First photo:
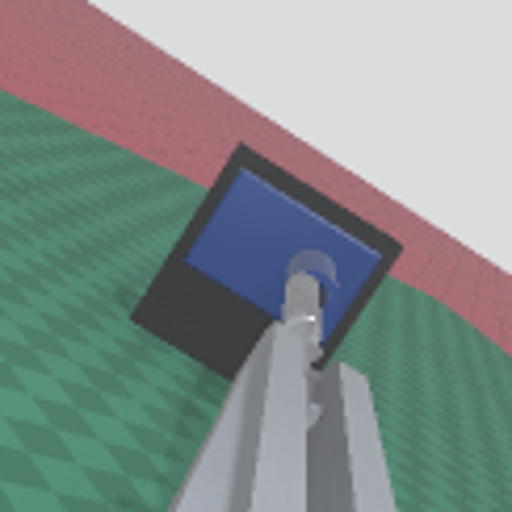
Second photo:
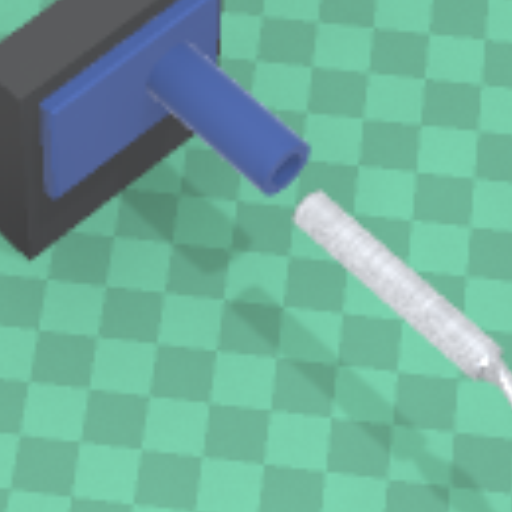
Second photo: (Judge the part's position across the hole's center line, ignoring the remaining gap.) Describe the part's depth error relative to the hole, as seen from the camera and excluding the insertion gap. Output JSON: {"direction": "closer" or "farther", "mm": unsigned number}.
{"direction": "closer", "mm": 2.4}
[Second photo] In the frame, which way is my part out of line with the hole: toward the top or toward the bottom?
bottom
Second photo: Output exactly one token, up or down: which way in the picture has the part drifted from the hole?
down
